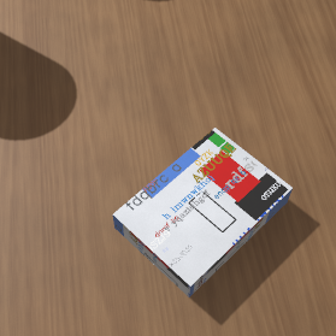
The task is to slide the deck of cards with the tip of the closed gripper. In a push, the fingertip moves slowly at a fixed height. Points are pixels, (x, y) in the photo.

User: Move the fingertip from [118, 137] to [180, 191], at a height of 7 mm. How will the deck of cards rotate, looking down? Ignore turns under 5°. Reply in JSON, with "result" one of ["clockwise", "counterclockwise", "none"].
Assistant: {"result": "none"}
